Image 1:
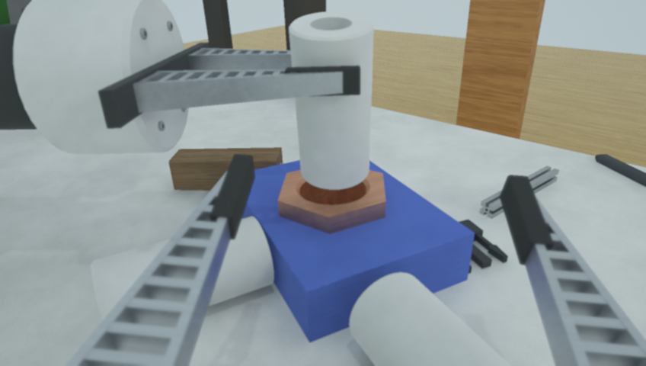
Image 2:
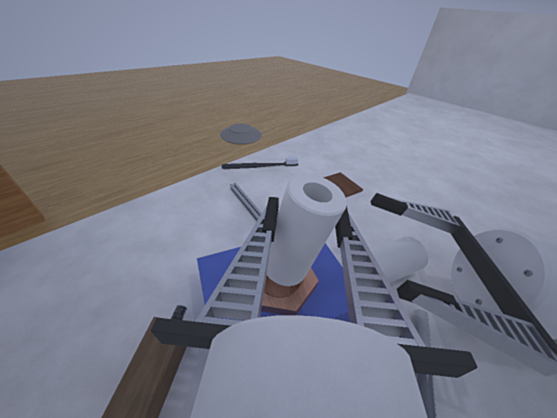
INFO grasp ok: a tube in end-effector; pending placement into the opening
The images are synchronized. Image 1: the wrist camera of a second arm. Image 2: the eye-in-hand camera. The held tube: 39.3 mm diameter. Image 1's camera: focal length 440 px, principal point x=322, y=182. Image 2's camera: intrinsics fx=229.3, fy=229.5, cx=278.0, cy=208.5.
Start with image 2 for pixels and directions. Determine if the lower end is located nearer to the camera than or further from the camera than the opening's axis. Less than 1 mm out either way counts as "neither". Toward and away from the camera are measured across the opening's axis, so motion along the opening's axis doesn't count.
further

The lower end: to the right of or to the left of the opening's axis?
right

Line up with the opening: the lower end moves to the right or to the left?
left
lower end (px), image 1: x=334, y=168
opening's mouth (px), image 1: x=332, y=186
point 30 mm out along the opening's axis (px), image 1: x=331, y=139
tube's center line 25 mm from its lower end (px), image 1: x=333, y=130
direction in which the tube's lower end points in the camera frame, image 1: [0.04, 0.79, 0.61]
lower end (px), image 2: x=284, y=264
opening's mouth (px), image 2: x=279, y=274
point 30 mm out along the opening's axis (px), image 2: x=282, y=253
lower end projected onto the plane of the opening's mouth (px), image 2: x=283, y=273
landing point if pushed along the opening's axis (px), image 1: x=335, y=189
